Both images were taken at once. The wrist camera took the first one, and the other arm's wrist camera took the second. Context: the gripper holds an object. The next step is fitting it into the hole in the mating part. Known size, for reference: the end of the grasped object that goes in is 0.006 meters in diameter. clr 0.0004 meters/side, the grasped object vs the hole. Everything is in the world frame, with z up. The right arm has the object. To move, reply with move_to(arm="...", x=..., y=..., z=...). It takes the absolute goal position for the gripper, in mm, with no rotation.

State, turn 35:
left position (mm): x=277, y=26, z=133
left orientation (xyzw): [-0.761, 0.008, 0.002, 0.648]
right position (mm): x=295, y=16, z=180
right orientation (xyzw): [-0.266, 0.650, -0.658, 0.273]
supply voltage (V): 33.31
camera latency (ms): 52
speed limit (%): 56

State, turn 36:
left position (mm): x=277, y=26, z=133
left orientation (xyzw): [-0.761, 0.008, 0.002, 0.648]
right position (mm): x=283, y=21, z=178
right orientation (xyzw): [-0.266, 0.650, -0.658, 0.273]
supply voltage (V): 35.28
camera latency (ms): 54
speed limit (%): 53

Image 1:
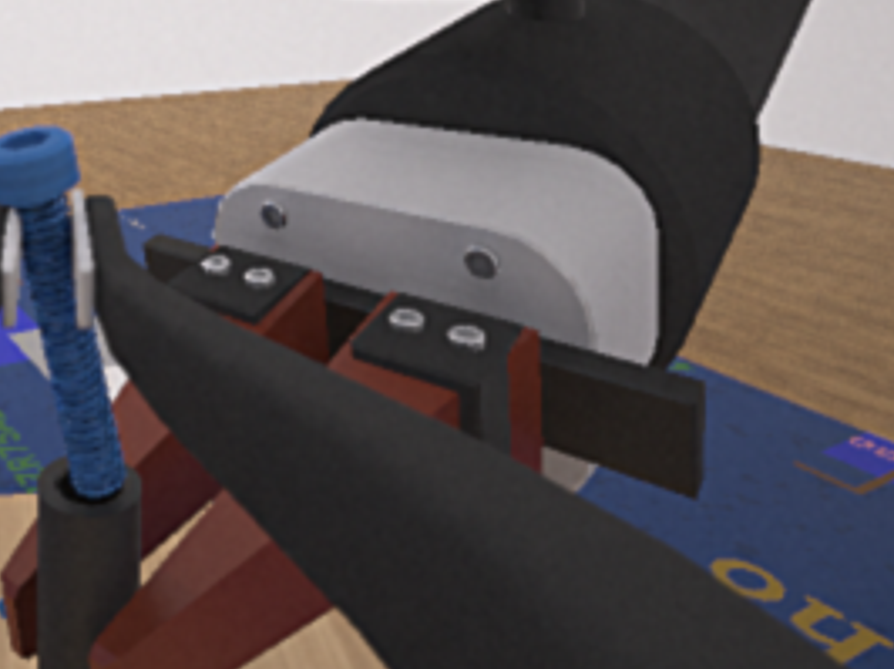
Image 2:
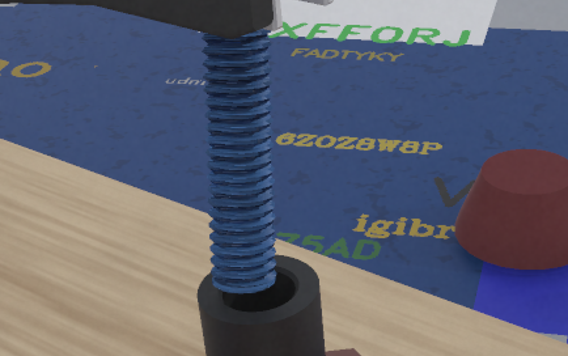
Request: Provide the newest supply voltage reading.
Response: 35.28 V
